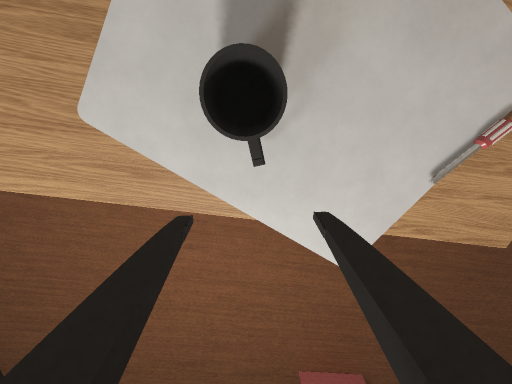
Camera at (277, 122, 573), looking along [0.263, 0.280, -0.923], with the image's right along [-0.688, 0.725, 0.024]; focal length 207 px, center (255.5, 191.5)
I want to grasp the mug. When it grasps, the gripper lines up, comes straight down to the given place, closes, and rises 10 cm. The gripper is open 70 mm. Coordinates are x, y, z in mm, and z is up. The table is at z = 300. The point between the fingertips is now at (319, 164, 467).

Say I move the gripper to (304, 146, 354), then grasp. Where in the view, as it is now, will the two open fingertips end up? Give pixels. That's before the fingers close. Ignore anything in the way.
(215, 144) and (282, 142)

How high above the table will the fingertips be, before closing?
54 mm

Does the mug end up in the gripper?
Yes.

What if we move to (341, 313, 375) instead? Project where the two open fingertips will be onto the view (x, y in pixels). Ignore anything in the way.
(300, 264) and (357, 262)
